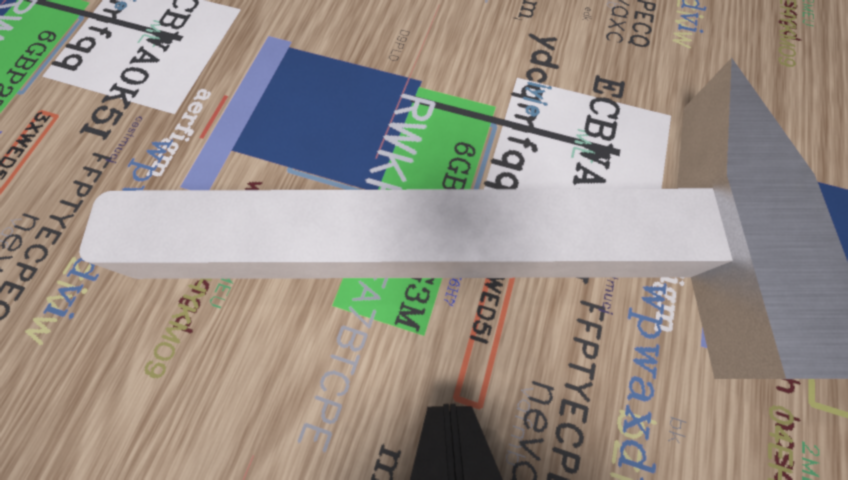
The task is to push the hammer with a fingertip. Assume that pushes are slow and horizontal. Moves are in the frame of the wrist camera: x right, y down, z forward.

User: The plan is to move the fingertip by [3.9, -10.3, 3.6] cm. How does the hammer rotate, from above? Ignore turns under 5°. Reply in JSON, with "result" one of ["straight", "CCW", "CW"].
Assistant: {"result": "CW"}

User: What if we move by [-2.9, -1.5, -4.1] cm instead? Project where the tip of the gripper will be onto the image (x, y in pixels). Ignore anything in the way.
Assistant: [338, 430]

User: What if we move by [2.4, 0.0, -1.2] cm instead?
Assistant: [530, 436]

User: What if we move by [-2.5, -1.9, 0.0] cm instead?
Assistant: [375, 361]

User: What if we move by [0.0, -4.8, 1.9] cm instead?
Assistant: [445, 272]

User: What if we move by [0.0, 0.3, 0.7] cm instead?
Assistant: [447, 417]
